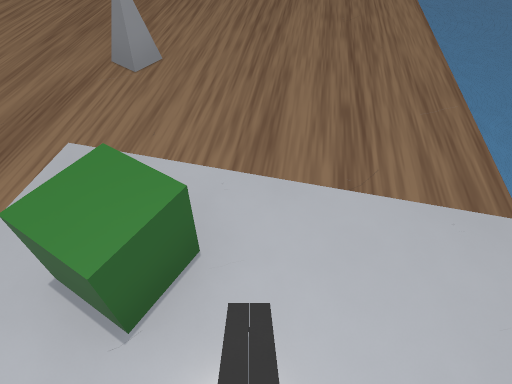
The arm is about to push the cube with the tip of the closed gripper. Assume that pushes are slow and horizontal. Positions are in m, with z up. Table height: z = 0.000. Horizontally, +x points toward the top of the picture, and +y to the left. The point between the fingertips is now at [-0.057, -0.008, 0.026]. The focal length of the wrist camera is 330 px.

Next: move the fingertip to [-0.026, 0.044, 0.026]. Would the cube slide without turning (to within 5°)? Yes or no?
Yes

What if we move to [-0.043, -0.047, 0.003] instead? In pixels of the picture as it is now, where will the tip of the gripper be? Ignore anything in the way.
[325, 310]
